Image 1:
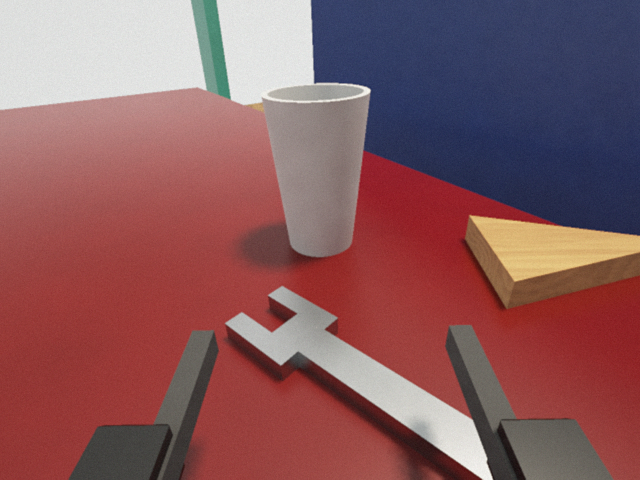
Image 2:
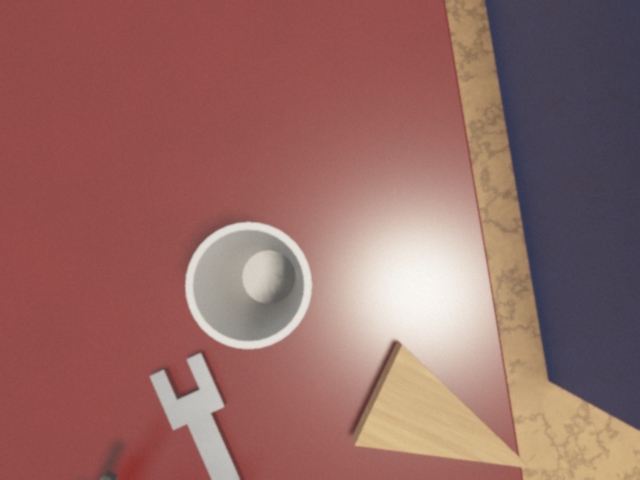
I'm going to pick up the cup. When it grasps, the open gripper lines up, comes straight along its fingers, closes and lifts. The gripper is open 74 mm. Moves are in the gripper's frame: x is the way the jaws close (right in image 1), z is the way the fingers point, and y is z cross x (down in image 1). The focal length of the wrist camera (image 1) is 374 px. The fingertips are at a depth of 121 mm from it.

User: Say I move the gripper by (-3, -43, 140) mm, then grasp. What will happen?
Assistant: It's held firmly, and lifts cleanly.
